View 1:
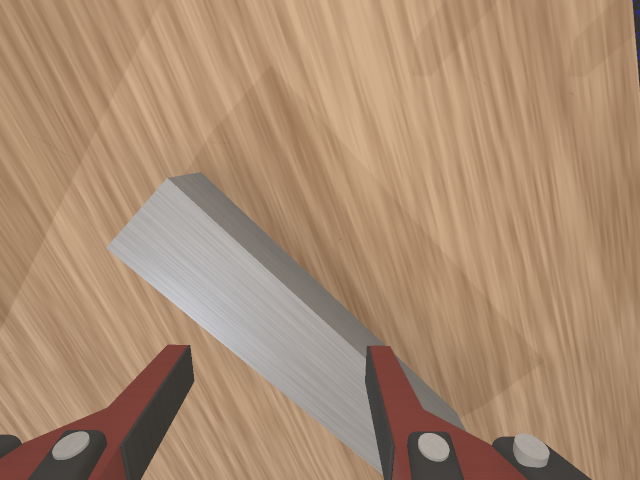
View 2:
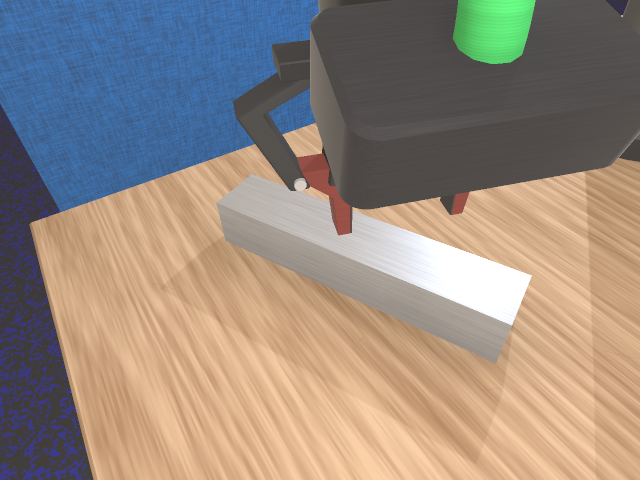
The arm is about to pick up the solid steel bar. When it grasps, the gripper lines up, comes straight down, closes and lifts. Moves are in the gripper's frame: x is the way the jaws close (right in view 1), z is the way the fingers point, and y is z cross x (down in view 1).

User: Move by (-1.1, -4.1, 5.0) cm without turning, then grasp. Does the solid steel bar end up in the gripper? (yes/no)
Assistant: no
